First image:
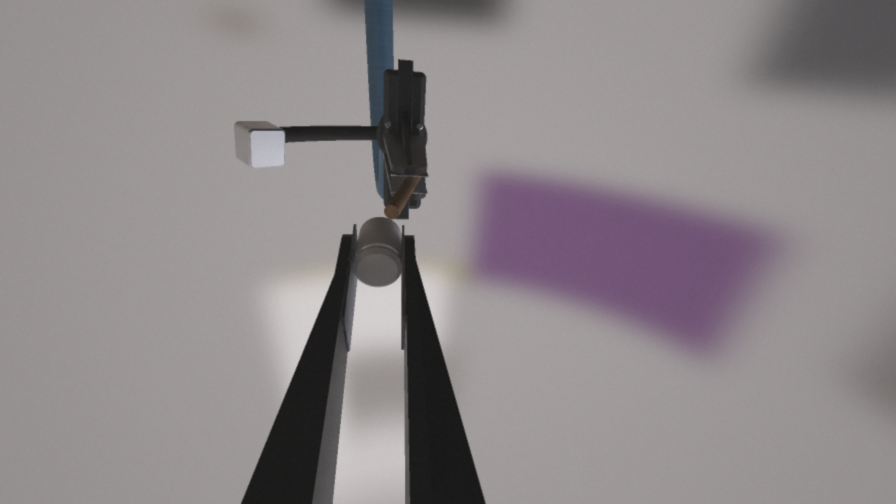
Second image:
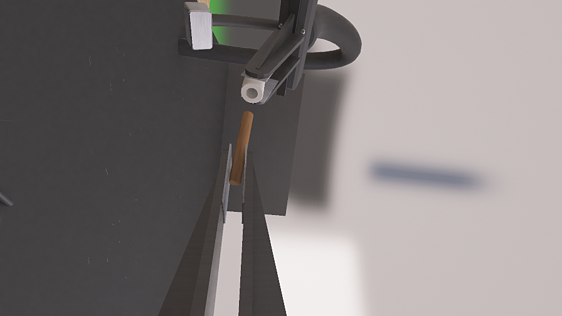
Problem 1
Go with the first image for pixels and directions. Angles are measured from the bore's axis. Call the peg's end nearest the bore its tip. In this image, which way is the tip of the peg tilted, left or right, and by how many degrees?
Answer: Left, 15 degrees
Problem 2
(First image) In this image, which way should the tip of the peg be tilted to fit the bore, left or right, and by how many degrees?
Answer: Right, 15 degrees
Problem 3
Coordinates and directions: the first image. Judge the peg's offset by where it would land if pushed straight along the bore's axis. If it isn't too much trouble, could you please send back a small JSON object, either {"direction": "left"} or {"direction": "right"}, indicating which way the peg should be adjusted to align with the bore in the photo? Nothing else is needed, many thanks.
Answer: {"direction": "left"}
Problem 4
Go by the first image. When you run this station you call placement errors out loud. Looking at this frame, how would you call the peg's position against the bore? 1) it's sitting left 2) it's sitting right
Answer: 2
